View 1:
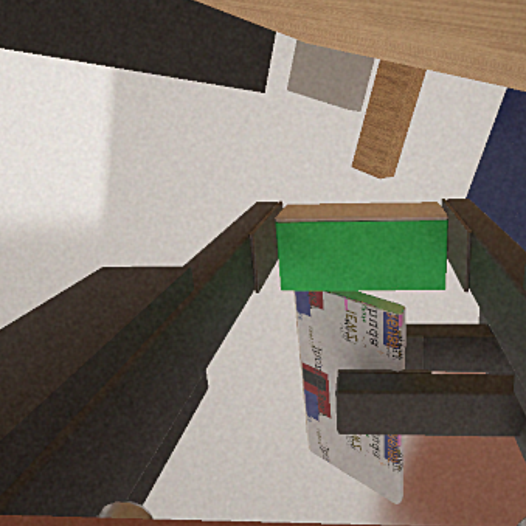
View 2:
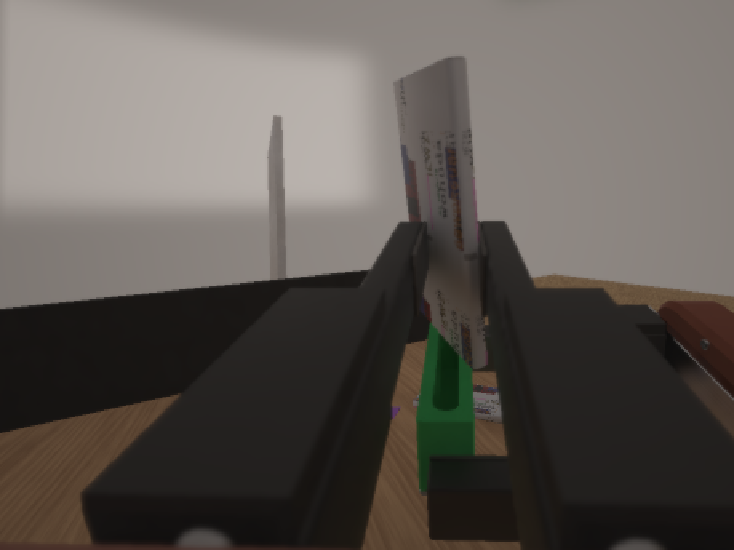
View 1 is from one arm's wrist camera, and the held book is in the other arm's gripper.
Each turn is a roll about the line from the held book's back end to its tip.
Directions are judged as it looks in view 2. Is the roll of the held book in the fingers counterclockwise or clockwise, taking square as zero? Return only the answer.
Counterclockwise
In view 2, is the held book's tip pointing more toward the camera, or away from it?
Away
